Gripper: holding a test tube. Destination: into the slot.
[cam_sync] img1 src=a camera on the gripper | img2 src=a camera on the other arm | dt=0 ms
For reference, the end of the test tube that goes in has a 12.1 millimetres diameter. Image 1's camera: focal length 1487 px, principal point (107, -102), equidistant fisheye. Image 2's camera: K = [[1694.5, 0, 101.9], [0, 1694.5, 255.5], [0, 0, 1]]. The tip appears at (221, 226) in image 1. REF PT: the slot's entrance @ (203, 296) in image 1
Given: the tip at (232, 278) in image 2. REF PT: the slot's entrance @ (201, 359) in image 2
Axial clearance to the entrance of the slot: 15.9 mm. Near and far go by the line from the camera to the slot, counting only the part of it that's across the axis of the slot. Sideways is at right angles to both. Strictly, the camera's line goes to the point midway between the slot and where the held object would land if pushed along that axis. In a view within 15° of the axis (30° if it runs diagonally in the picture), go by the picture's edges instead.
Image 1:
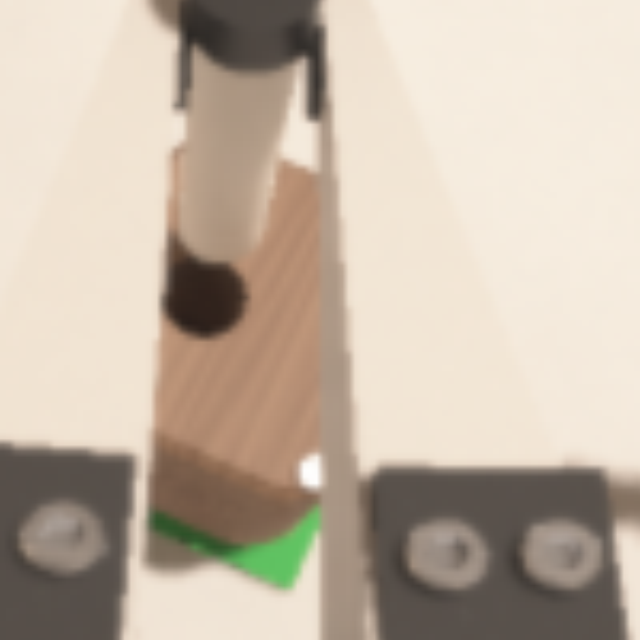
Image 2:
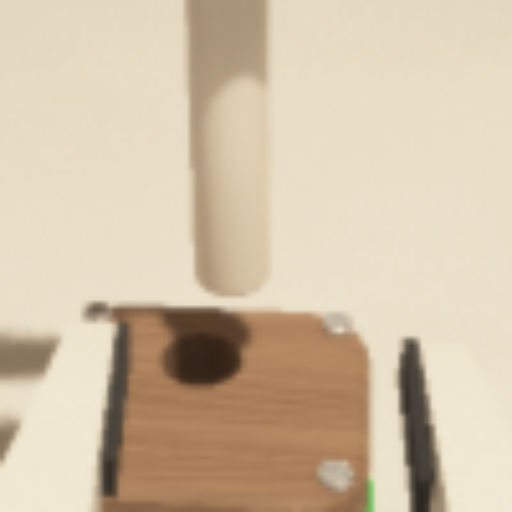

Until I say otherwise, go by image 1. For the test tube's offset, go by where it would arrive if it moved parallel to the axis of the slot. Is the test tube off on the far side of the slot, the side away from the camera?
Yes

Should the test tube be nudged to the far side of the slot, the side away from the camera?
No

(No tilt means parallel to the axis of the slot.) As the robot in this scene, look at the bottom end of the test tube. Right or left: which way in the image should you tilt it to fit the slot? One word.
left

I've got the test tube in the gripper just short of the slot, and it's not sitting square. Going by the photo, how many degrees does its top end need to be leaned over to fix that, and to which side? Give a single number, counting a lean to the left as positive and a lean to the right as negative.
-4°
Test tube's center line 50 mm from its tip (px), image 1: (245, 59)
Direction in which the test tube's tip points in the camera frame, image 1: [0.01, 0.57, 0.82]
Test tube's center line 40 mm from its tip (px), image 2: (227, 49)
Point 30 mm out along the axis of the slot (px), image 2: (200, 210)
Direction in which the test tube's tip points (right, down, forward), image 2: [0.06, 0.84, 0.53]
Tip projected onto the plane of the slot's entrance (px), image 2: (232, 354)
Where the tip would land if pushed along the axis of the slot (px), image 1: (206, 264)

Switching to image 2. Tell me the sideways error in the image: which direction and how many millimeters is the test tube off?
Right, 5.0 mm

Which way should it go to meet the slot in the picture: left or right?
Left
